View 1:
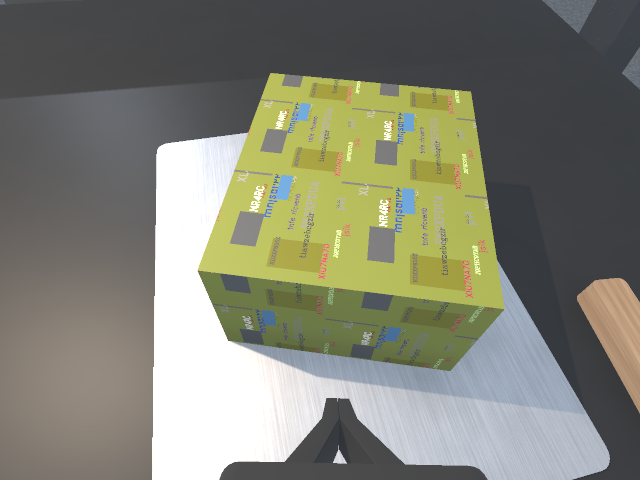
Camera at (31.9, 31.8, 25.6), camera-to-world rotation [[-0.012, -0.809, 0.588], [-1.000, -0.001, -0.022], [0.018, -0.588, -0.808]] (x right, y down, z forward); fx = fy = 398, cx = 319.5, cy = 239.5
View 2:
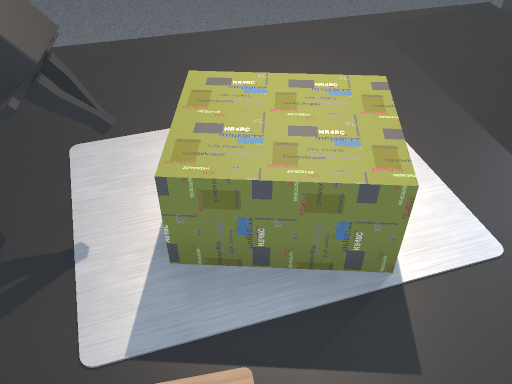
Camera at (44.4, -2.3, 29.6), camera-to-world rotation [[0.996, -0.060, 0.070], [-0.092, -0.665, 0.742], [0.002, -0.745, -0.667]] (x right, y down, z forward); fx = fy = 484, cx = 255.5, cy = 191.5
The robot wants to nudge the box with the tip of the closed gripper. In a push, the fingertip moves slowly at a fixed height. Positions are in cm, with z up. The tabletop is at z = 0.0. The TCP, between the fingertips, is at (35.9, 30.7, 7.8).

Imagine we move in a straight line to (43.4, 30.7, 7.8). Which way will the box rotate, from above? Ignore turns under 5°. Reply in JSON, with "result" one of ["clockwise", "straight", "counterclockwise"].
{"result": "straight"}

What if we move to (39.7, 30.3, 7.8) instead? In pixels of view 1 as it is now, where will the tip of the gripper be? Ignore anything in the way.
(341, 327)

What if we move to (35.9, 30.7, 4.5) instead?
(333, 428)

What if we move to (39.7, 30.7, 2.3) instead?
(329, 365)

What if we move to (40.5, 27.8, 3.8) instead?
(380, 341)

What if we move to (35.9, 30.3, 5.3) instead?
(342, 425)

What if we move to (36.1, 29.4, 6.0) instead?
(362, 417)

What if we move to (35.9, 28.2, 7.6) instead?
(396, 413)

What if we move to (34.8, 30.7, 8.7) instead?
(339, 437)
